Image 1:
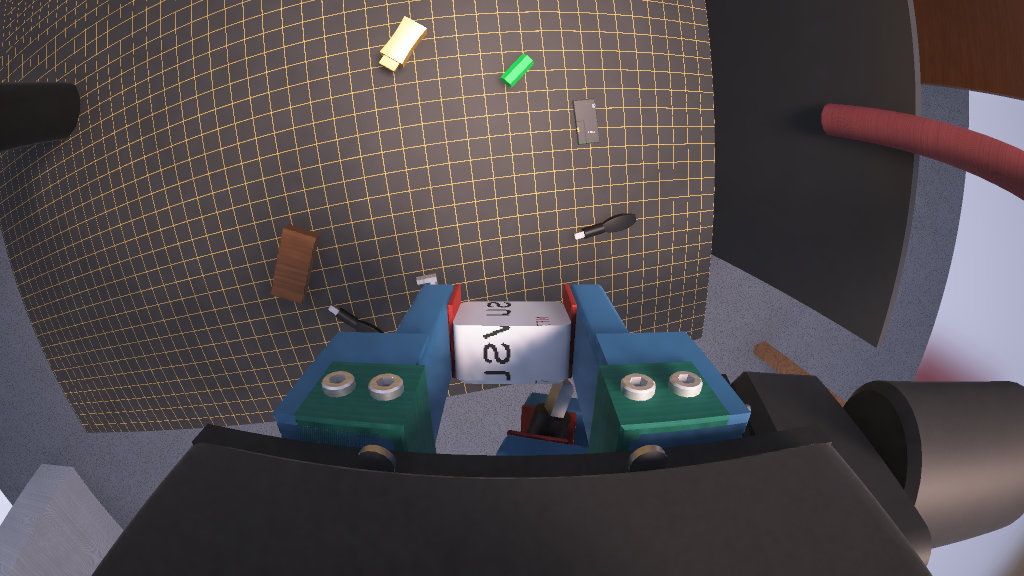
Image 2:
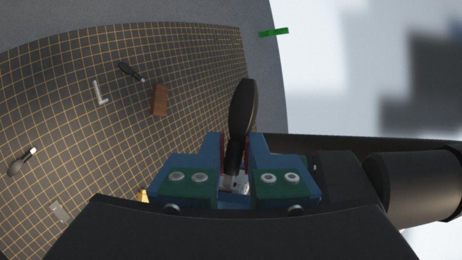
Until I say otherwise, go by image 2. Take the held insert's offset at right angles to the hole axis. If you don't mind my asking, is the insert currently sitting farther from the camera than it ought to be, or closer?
closer
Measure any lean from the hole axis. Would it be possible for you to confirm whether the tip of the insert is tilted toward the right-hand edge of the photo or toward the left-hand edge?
It is tilted toward the left-hand edge.
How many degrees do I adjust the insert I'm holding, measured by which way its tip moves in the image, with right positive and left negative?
11.6°
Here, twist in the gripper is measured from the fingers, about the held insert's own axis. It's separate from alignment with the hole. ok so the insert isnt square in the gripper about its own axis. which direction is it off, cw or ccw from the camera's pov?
cw
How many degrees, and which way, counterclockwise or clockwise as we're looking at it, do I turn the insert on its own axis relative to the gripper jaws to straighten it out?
27.5 degrees counterclockwise
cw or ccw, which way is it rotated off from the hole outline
cw
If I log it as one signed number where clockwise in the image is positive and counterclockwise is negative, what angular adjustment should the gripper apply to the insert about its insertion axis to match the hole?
-11.9°
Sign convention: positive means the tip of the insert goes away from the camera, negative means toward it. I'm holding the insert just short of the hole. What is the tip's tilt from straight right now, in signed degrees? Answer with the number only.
-14.9
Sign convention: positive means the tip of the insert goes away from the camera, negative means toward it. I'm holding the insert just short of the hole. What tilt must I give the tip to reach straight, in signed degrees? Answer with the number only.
14.9
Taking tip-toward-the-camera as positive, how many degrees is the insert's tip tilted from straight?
14.9 degrees
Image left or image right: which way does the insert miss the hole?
Image left
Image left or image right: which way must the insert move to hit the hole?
Image right
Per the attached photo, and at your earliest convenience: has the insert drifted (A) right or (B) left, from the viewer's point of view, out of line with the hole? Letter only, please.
B
